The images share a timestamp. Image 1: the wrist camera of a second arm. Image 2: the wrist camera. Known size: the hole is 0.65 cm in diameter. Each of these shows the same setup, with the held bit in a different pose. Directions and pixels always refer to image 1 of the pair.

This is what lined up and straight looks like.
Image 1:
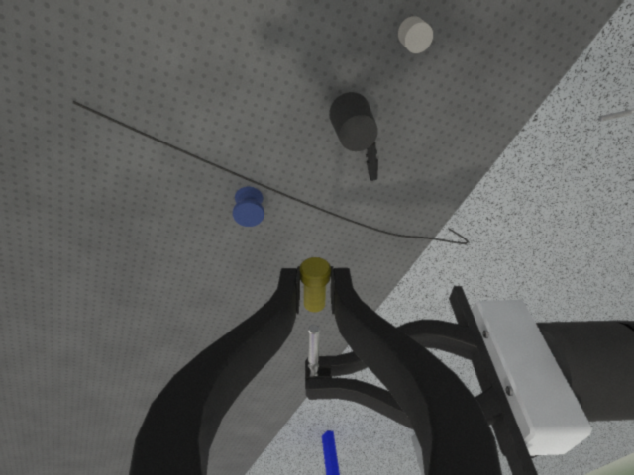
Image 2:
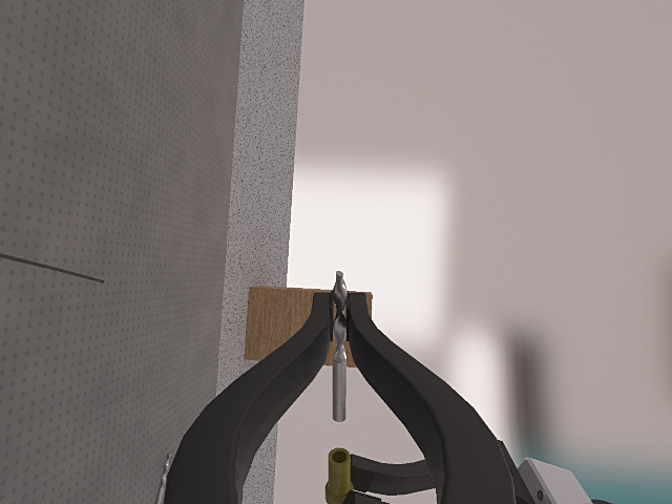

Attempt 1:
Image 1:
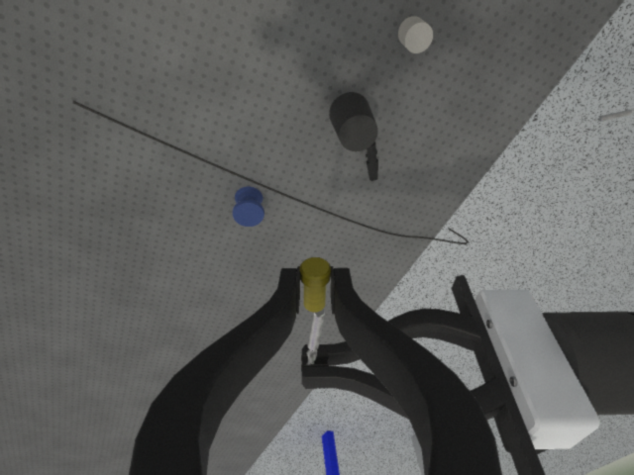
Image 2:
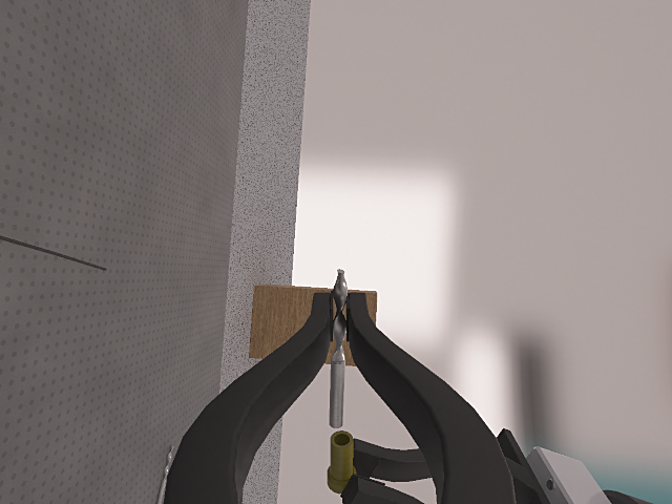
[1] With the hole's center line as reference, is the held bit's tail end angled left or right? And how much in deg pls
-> 5° left
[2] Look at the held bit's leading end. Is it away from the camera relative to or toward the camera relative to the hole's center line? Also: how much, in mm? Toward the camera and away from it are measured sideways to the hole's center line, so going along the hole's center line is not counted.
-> 2.5 mm away

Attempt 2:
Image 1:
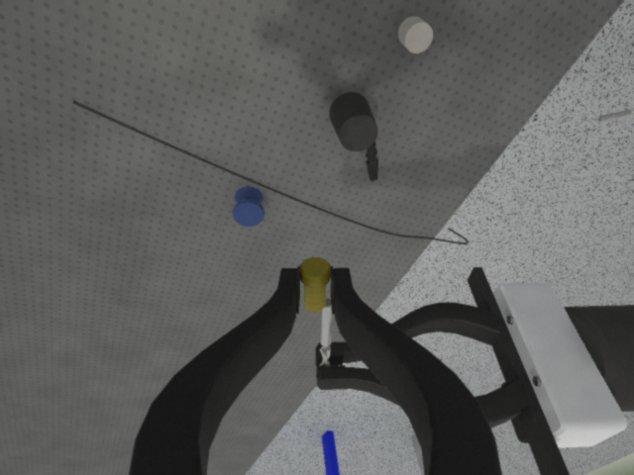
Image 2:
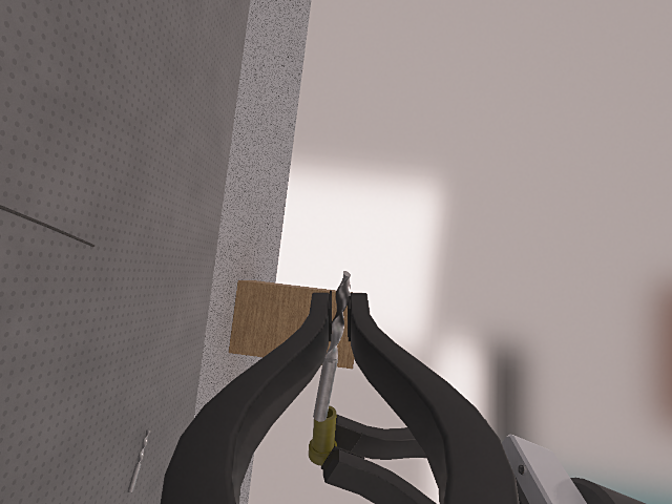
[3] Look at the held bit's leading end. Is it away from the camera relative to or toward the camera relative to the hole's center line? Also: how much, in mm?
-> 2.8 mm away
